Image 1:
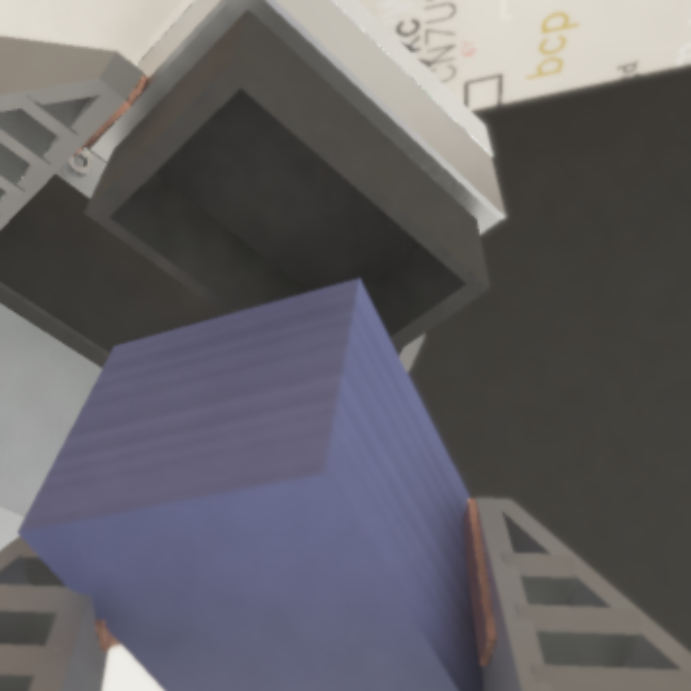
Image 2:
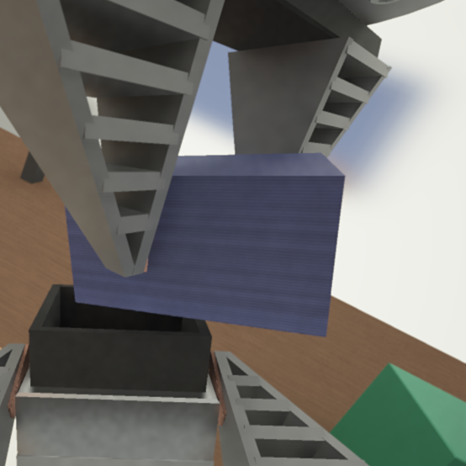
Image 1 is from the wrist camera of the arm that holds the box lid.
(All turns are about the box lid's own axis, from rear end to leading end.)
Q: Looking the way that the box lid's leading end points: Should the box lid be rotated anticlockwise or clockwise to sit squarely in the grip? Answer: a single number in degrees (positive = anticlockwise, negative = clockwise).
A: -27
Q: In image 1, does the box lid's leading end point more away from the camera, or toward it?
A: Away
